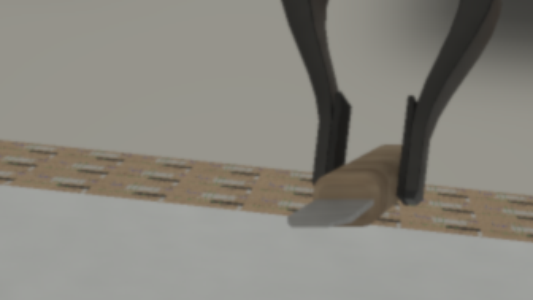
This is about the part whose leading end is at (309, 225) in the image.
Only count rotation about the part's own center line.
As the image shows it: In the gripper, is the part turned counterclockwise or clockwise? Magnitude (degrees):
5.7 degrees counterclockwise

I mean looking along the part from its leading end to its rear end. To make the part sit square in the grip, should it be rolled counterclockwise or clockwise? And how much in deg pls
5.7 degrees clockwise
